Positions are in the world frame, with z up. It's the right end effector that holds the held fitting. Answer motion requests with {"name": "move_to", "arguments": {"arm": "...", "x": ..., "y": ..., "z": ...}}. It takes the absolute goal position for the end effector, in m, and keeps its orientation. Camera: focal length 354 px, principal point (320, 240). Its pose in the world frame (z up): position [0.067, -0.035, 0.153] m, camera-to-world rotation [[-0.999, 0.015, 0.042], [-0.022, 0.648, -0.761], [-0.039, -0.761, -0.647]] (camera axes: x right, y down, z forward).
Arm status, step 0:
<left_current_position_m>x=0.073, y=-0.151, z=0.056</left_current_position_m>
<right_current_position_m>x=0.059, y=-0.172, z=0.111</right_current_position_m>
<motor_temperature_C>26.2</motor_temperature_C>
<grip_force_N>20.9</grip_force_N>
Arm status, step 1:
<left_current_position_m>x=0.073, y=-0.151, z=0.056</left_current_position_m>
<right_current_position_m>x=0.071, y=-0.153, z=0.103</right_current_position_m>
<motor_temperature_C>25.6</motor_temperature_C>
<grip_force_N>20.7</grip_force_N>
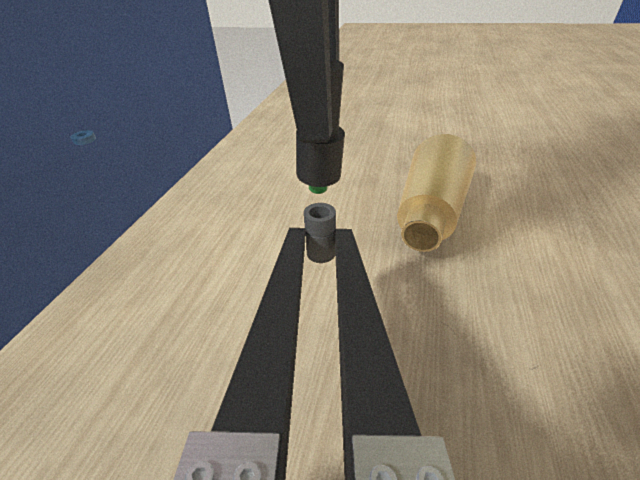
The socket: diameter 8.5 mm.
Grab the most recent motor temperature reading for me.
25.6 C

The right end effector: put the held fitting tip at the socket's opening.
{"name": "move_to", "arguments": {"arm": "right", "x": 0.071, "y": -0.151, "z": 0.093}}

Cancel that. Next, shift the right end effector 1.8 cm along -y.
{"name": "move_to", "arguments": {"arm": "right", "x": 0.071, "y": -0.171, "z": 0.103}}

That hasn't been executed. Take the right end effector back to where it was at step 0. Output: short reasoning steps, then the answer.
Now at x=0.071, y=-0.153, z=0.103
Move by x=-0.012, y=-0.019, z=0.008
x: 0.071 - 0.012 = 0.059
y: -0.153 - 0.019 = -0.172
z: 0.103 + 0.008 = 0.111
So: {"name": "move_to", "arguments": {"arm": "right", "x": 0.059, "y": -0.172, "z": 0.111}}
